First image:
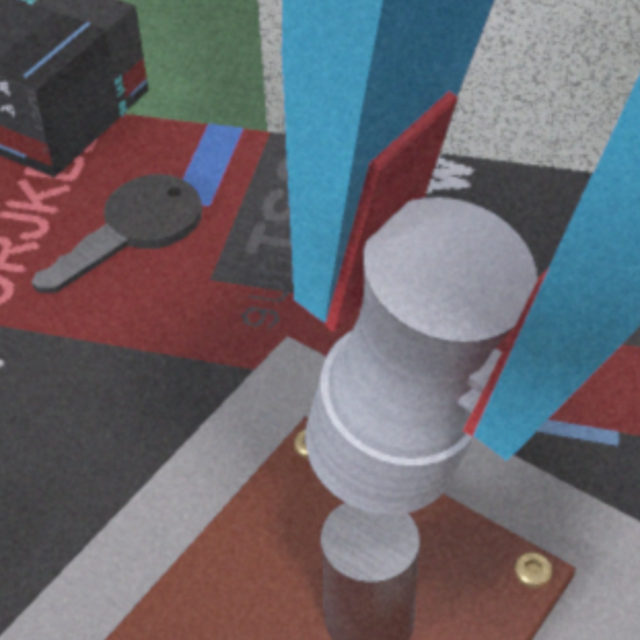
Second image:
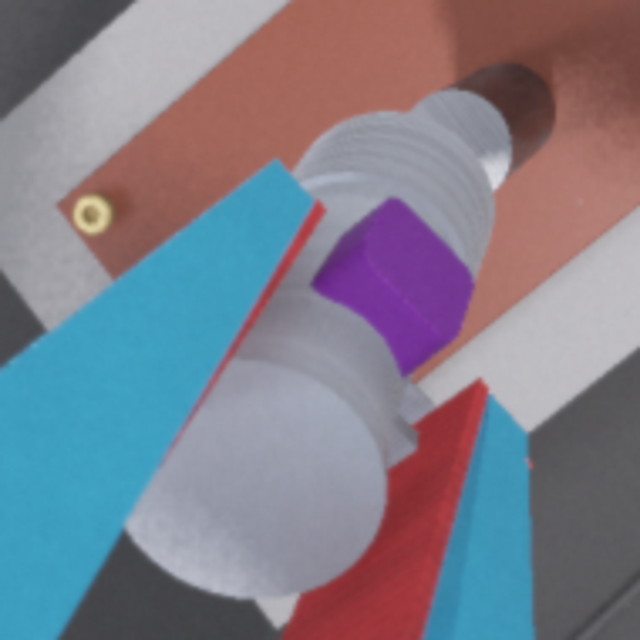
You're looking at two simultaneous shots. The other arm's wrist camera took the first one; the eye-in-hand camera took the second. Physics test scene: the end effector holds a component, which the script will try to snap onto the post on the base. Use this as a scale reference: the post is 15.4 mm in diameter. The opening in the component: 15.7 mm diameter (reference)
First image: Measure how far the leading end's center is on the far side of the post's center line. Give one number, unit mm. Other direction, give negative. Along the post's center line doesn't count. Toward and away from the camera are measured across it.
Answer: 0
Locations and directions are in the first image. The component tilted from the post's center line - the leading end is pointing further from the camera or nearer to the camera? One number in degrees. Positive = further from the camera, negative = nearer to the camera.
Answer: 9
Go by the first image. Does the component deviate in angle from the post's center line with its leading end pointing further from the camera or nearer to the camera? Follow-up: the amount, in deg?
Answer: Further, 9°
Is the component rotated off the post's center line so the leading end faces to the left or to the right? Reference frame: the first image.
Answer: Left
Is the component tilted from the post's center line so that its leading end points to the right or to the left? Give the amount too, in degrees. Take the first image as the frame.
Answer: Left, 10°
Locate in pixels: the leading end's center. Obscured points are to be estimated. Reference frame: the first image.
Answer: [381, 443]
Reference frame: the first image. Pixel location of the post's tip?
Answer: [369, 538]
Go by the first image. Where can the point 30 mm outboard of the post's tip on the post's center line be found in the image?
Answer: [370, 420]
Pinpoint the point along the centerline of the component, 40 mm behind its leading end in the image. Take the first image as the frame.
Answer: [442, 288]
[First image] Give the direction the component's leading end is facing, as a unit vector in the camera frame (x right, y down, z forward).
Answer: [-0.09, 0.59, 0.80]
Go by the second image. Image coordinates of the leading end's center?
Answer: [394, 204]
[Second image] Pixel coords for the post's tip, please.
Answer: [454, 147]
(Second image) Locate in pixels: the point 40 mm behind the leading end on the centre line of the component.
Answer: [268, 442]
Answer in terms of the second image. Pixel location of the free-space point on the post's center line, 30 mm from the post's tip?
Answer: [364, 209]
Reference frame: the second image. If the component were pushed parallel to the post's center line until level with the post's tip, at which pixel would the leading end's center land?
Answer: [465, 153]
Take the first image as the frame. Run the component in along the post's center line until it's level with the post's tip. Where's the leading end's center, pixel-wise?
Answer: [380, 540]
